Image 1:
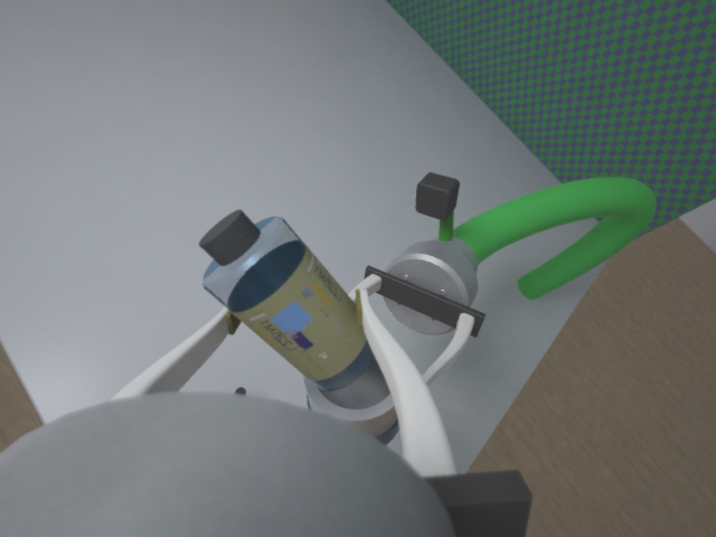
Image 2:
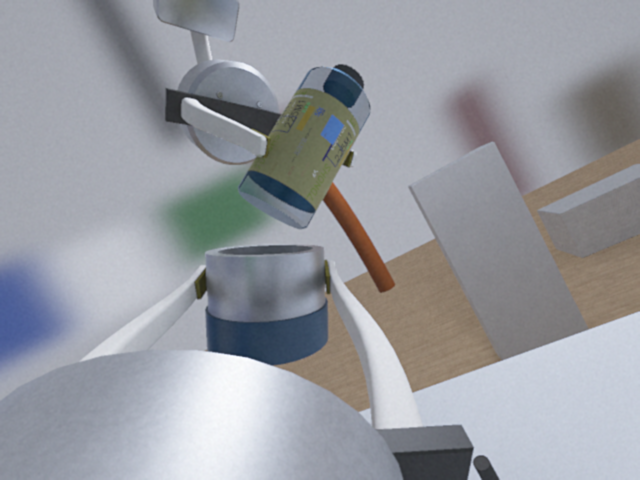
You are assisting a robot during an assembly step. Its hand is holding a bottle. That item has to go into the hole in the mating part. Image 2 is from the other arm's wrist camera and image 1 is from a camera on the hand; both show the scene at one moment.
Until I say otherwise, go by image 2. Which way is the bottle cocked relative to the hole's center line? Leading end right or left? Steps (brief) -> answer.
Leading end at [271, 211]
50 mm back along its center line: [313, 139]
If it were straight, that would be at [268, 121]
The difference has a component of 45.4 px right
At about 1.75 px/mm, that's 45.4 / 1.75 = 25.9 mm
Its back end leans asin(25.9 / 50) = 31° that way, so its leading end points left
=> left
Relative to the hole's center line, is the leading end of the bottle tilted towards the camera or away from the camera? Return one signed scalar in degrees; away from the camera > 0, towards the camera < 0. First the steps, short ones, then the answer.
If it were straight, the bottle would be seen about 91° from end-on
It's seen about 98° from end-on
Its back end leans 98 - 91 = 7° away from the camera, so its leading end points towards the camera
=> -7
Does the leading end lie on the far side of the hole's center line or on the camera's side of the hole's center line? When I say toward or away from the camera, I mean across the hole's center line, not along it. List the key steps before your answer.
Image 2: leading end at [271, 211], hole at [266, 249]
Image 1: leading end at [345, 354], hole at [356, 367]
Let g be the gap along the axis, d the offset away from image 2's camera, and s the offset to the right in image 2
s ≈ 3.2 mm
In image 2 it looks 21.3 mm out along the axis: 1.0 g + 0.1 d = 21.3
In image 1 it looks 6.8 mm out along the axis: 0.5 g - 0.78 d + 0.38 s = 6.8
Solving: g = 20.7 mm, d = 6.1 mm
=> far side
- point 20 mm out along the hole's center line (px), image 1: [355, 348]
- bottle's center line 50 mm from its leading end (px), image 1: [288, 296]
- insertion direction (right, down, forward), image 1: [0.01, 0.72, 0.69]
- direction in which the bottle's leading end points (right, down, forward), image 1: [0.53, 0.69, 0.50]
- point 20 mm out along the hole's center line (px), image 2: [265, 212]
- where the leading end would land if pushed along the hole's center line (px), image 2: [272, 247]
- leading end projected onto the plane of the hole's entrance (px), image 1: [346, 373]
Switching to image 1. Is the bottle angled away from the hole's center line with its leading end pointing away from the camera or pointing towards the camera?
towards
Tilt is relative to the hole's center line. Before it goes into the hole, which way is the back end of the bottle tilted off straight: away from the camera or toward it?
The back end is tilted 10° away from the camera.
